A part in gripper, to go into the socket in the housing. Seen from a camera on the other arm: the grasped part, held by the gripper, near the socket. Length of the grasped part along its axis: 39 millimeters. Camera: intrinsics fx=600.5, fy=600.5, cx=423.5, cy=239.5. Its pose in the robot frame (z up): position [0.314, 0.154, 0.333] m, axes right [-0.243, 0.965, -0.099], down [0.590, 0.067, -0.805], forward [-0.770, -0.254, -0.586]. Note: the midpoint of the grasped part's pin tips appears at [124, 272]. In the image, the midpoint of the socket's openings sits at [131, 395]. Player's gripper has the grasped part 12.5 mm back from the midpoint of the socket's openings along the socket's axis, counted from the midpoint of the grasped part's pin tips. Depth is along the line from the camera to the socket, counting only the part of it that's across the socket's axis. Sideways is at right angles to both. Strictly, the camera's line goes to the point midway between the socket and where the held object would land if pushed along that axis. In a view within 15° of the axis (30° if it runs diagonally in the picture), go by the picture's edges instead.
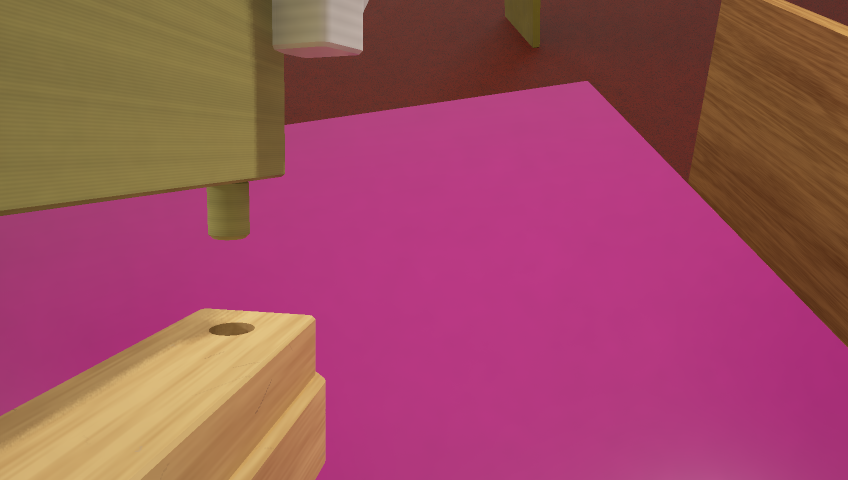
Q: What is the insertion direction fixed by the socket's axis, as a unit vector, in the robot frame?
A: [0.47, 0.00, -0.88]
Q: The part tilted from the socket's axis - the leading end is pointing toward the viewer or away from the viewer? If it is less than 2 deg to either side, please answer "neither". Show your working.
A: If it were straight, the part would be seen about 79° from end-on
It's seen about 78° from end-on
Its rear end leans 79 - 78 = 1° toward the viewer, so its leading end points away from the viewer
Answer: neither
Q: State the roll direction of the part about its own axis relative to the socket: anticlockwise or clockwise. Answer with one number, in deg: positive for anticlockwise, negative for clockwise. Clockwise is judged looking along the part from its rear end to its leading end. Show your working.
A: Across its leading end, its midline runs from [100, 271] to [149, 274]
Matched to the socket, that would run from [100, 271] to [149, 274]
So it's rolled about 0°
Answer: 0
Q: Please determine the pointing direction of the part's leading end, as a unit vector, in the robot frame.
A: [0.47, 0.00, -0.88]
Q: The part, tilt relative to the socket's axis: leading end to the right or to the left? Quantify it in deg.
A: 0 deg
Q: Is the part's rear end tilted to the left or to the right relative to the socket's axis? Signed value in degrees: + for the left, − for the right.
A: 0
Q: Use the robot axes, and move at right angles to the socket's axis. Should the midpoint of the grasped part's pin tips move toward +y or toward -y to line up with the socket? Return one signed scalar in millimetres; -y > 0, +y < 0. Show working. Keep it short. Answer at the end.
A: Move to the right ≈ 0.1 mm, along [-0.59, 0.75, -0.31]
Move away from the viewer ≈ -0.1 mm, along [-0.66, -0.67, -0.35]
y: 0.1 × 0.75 + -0.1 × -0.67 = 0.1 mm
Answer: -0.1
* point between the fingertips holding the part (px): [131, 11]
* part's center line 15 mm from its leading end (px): [116, 113]
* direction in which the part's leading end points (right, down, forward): [-0.03, 0.99, 0.16]
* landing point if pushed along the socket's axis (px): [130, 395]
